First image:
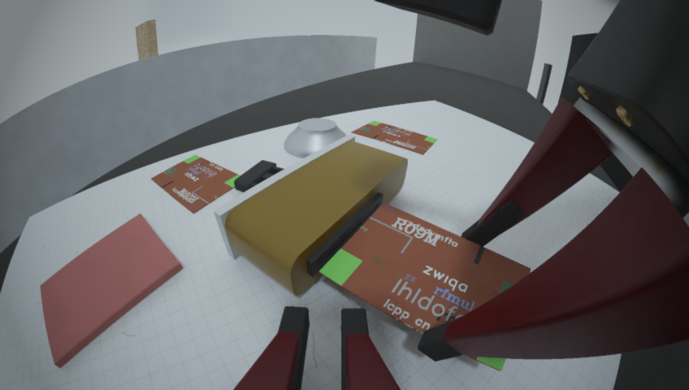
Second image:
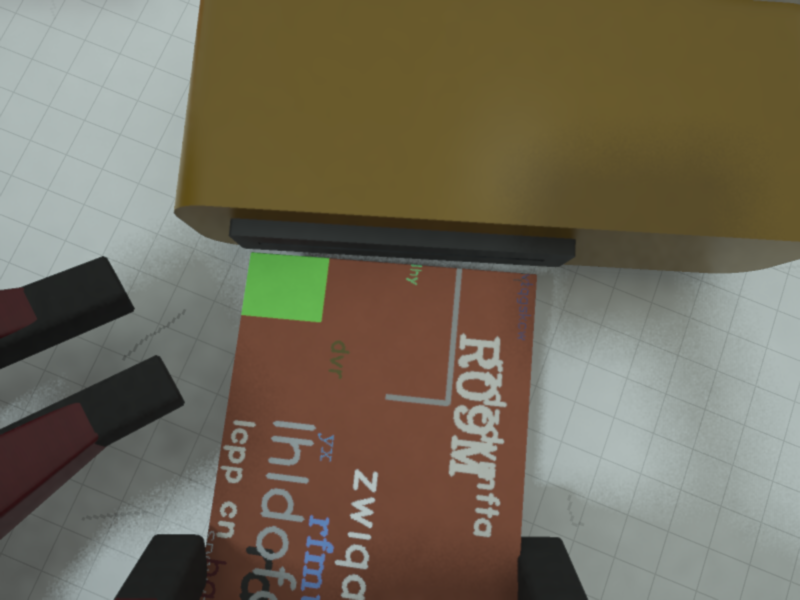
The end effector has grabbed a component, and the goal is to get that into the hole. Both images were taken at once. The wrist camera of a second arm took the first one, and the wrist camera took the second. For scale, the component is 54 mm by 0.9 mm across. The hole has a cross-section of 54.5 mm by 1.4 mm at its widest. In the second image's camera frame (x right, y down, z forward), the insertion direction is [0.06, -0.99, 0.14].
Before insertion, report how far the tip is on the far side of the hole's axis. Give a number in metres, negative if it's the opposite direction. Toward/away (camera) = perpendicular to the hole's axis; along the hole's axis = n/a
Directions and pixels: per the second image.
-0.0012

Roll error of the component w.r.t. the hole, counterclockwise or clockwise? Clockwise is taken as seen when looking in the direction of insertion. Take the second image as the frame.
Counterclockwise

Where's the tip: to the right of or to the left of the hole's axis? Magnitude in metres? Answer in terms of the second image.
Left, 0.0023 m

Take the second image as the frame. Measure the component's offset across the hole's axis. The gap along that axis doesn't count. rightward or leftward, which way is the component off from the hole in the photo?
leftward

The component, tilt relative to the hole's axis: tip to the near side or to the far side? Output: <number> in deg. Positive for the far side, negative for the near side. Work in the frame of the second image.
+1

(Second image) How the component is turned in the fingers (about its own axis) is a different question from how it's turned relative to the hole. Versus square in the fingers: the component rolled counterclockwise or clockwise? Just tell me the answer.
Counterclockwise
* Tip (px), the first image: (355, 233)
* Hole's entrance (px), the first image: (352, 230)
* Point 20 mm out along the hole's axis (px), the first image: (388, 247)
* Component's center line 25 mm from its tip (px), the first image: (400, 257)
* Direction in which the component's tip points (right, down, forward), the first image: [-0.80, -0.37, 0.48]
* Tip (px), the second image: (389, 263)
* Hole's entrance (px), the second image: (402, 252)
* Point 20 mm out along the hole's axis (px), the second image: (396, 357)
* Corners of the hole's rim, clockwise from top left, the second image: (262, 242), (540, 259), (538, 261), (264, 244)
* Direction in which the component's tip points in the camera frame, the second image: [0.10, -0.98, 0.16]
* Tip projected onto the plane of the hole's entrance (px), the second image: (390, 249)
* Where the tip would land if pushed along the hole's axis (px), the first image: (350, 231)

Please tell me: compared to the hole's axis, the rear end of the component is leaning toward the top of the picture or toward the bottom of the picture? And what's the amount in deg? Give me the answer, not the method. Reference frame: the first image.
Down, 1°
